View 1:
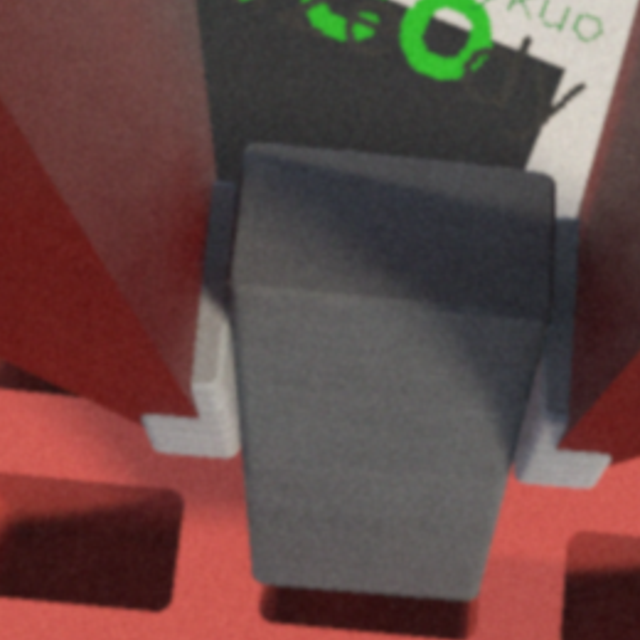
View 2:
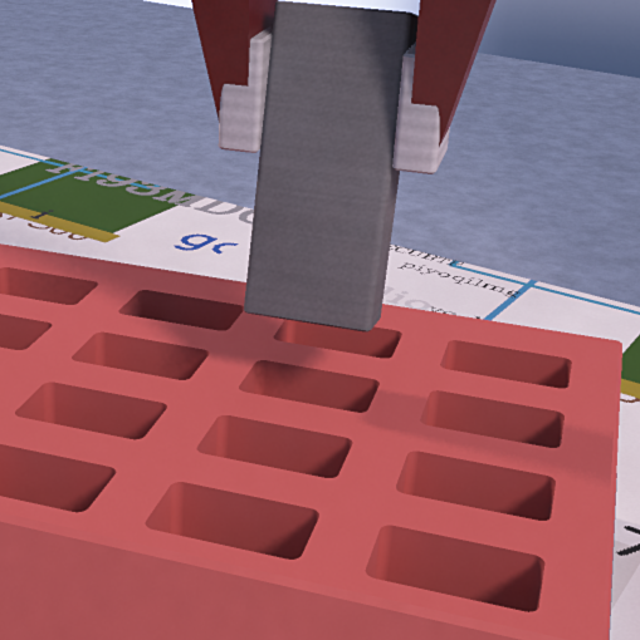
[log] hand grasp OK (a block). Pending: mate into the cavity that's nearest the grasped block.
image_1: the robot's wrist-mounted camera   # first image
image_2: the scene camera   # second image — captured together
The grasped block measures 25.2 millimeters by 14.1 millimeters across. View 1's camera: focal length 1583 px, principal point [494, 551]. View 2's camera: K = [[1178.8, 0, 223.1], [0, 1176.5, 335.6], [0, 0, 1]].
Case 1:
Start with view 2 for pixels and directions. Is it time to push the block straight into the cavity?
Not yet. Tilt the block's top 2° left and 12° to the near side, pivoting on its tip. Move the block 1.2 mm to the near side. Then guide it straight in.
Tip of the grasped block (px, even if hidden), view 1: [369, 535]
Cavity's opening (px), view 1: [372, 570]
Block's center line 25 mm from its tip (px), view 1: [378, 430]
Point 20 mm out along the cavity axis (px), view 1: [376, 535]
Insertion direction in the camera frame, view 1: [-0.09, 0.20, 0.97]
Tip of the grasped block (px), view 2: [312, 316]
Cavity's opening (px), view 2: [309, 385]
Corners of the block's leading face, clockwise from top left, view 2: [244, 312], [261, 300], [378, 319], [367, 332]
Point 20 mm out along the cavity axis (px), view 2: [316, 294]
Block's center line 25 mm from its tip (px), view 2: [327, 189]
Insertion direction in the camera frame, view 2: [-0.03, 0.90, 0.43]
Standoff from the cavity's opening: 14.8 mm
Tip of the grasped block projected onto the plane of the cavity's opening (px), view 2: [307, 382]
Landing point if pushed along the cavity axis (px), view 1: [367, 561]
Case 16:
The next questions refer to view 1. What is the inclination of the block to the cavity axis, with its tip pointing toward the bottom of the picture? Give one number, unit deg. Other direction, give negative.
12
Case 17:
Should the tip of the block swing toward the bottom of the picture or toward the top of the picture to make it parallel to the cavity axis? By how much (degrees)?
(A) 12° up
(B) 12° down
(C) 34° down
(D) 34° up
A
